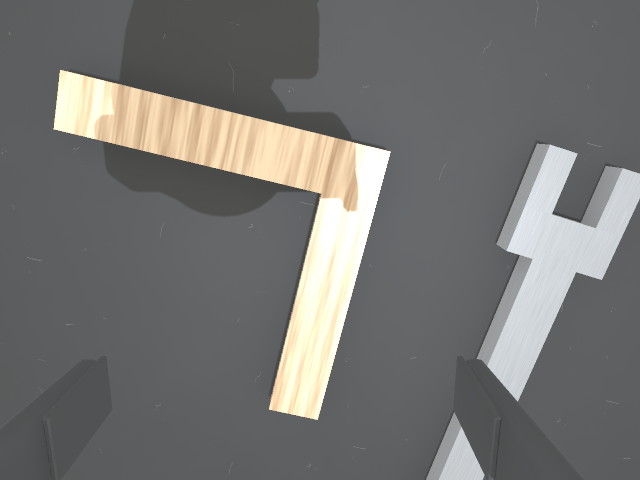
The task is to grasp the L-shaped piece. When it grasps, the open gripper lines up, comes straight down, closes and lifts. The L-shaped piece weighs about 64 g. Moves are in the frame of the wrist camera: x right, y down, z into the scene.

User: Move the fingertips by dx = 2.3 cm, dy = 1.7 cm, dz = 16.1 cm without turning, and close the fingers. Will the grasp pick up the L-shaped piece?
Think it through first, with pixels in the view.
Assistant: Open fingertips: (281, 324) and (412, 324)
Their height above the table: 0.8 cm
Way in: clear.
The fingers overlap it by 0.6 cm from their tips.
Width at the pads: 2.8 cm
Once gripped, the pads press on it about 5° from head-on.
Weight: about 64 g
Center of mass: (268, 217), 6.5 cm horizontally from the middle of where it's gripped
The pads can hold that.
Answer: Yes.
